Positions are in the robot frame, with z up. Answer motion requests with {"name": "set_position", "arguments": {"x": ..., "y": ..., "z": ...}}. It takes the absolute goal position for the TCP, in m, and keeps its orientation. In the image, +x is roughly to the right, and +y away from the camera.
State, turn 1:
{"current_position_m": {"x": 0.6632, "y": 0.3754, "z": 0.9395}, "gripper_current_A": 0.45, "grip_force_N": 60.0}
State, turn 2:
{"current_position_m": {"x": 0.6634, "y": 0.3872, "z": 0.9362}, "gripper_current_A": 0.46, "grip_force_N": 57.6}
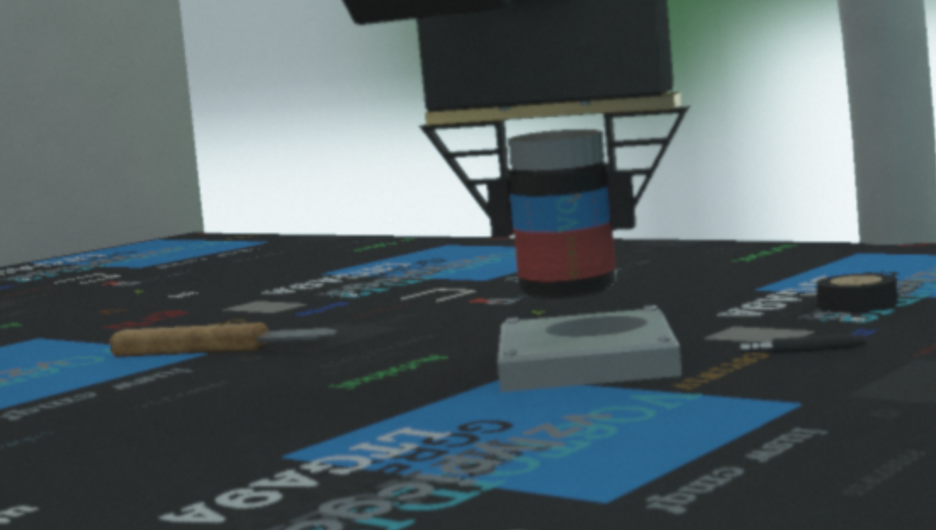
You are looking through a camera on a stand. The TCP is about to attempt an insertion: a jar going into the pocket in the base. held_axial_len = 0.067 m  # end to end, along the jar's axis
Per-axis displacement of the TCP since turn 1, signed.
{"x": 0.0002, "y": 0.0118, "z": -0.0033}
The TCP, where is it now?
{"x": 0.6634, "y": 0.3872, "z": 0.9362}
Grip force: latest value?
57.6 N
